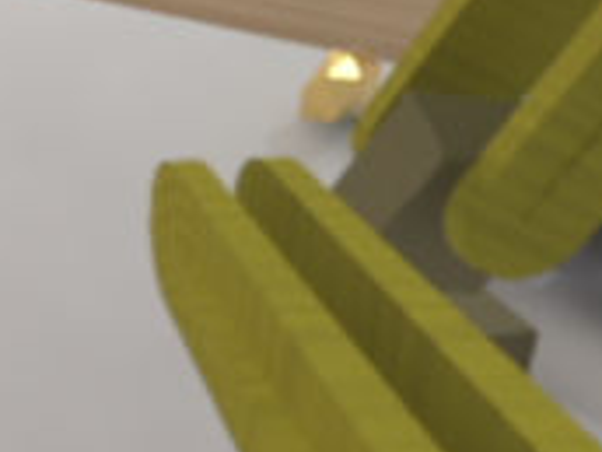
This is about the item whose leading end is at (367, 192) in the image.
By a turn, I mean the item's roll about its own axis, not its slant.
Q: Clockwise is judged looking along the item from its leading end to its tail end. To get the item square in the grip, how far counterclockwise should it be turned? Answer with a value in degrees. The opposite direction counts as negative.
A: 23

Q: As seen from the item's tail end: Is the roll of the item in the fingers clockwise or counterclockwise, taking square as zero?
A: counterclockwise
